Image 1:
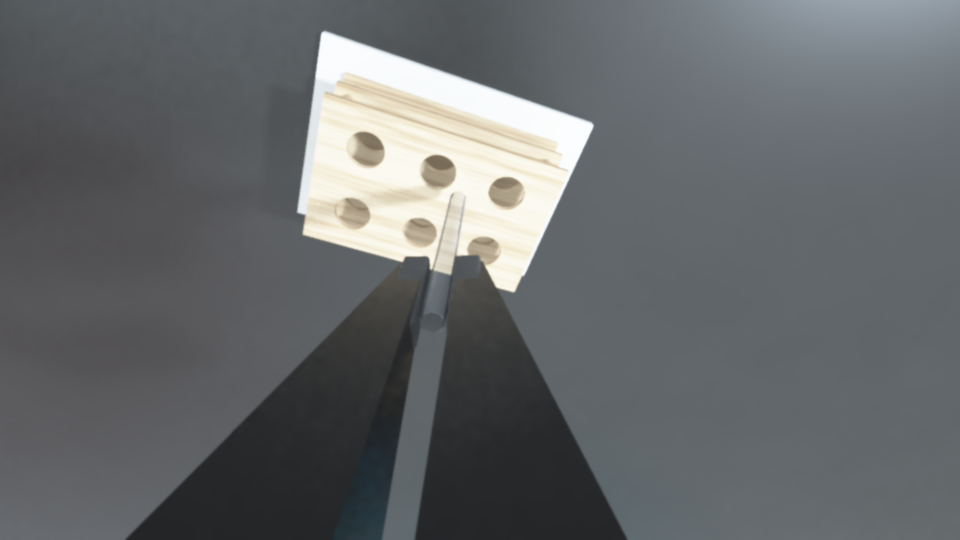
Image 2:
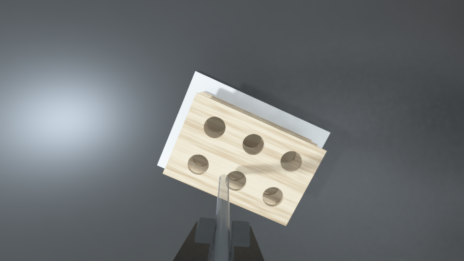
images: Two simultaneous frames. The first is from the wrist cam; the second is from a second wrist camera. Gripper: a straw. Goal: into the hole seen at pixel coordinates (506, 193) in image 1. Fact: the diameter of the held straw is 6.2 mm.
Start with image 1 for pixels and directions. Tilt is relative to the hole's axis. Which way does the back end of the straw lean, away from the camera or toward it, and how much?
Toward the camera, 3 degrees.
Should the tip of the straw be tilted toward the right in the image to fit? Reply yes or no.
no
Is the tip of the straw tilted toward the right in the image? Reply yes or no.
yes
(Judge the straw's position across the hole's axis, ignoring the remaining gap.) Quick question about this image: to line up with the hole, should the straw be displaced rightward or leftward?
It should be displaced rightward.
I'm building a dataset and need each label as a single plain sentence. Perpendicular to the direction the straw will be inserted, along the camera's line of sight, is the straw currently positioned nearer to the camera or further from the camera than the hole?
It is positioned nearer to the camera.
